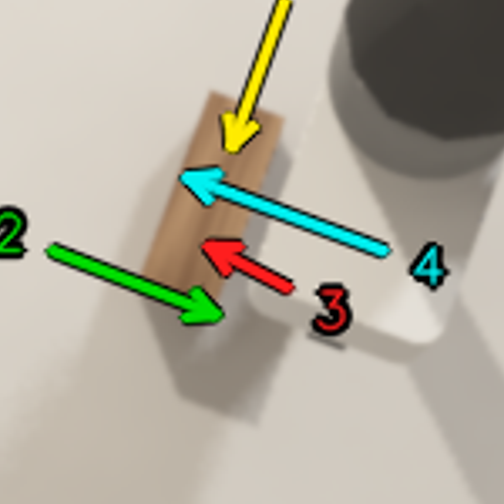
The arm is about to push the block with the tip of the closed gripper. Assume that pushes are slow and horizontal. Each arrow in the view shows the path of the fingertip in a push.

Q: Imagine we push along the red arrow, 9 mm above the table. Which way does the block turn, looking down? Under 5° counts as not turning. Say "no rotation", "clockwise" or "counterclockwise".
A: clockwise
